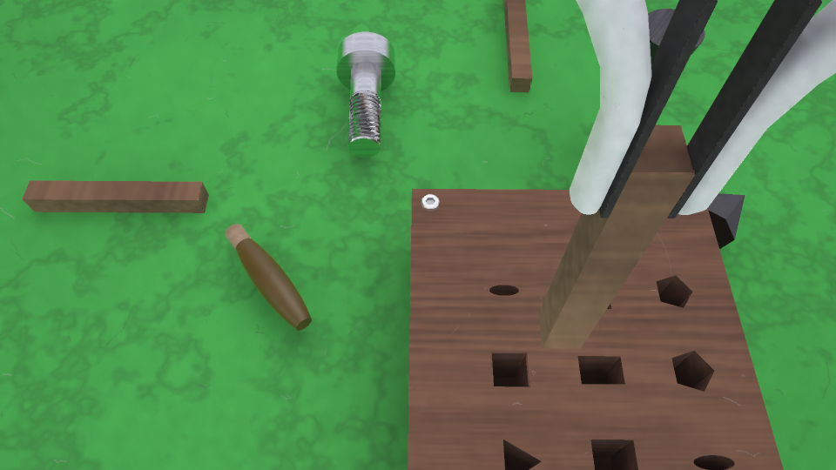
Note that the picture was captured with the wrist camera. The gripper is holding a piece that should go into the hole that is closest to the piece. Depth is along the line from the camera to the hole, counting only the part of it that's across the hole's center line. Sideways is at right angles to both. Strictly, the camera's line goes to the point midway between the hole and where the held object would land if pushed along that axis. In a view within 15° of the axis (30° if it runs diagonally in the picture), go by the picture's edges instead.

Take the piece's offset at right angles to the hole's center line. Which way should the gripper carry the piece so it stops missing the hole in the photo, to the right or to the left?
It should carry it to the left.
